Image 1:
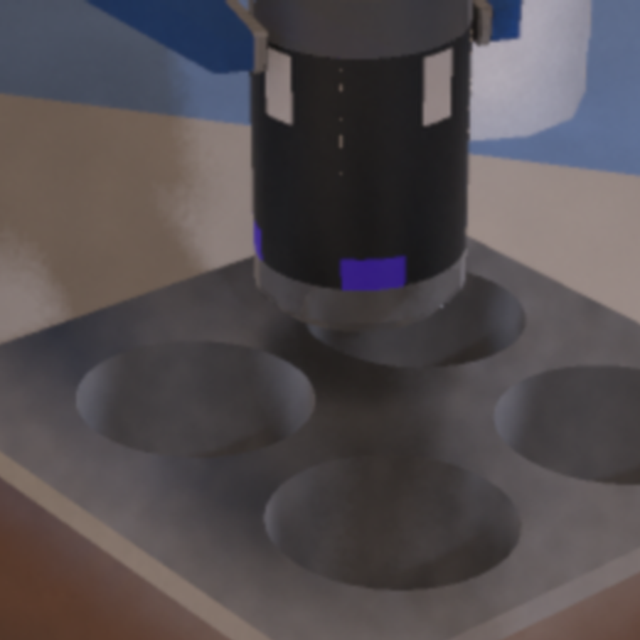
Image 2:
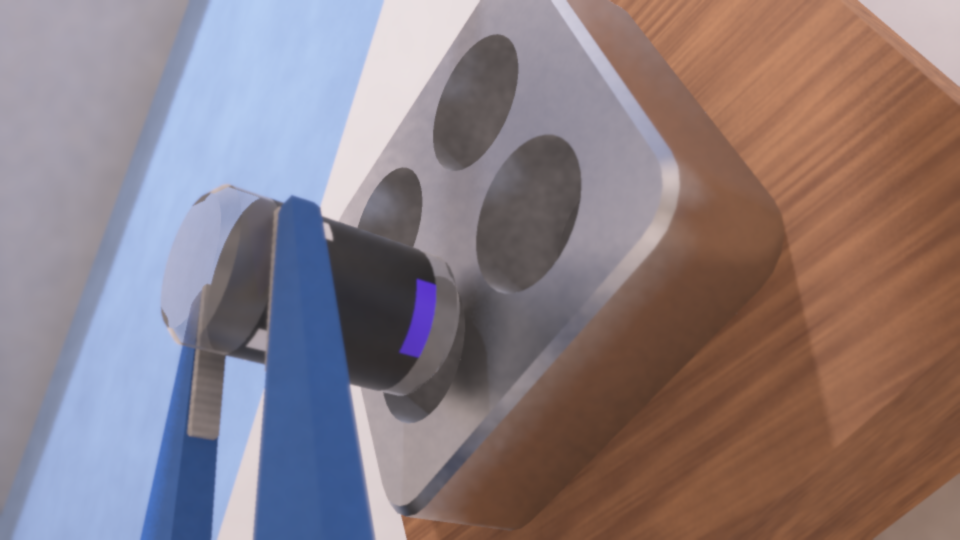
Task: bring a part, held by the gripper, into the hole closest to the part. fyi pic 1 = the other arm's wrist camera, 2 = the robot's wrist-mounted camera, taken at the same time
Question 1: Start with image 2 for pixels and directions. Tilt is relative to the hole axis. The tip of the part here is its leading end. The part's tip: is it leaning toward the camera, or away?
away

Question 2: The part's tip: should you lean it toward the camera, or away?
toward

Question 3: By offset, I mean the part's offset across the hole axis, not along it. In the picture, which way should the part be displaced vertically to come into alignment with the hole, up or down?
Down

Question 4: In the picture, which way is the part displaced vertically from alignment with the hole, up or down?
Up

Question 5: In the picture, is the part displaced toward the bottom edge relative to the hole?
No

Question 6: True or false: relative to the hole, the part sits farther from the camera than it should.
False

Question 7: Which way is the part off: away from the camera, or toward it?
toward

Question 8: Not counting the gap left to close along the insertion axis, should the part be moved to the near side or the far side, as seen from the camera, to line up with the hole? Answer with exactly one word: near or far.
far
